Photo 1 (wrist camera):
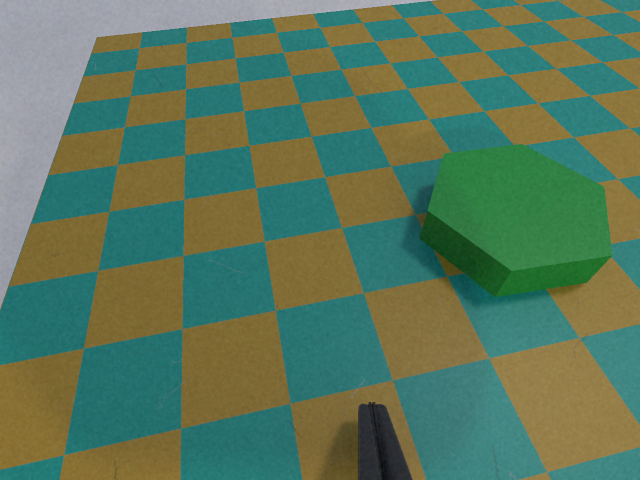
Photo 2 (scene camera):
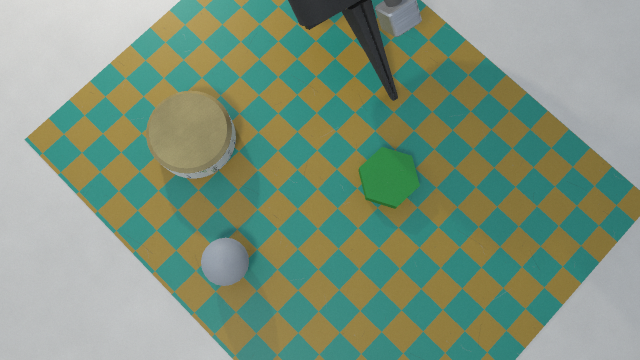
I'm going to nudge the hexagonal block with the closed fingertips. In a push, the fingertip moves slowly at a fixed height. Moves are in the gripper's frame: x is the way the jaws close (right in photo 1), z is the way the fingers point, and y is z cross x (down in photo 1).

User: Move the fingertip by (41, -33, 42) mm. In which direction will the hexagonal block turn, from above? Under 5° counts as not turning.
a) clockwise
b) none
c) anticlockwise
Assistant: b

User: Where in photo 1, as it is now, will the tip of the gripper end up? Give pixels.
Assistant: (485, 246)

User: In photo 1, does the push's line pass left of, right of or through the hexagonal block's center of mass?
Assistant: Through it
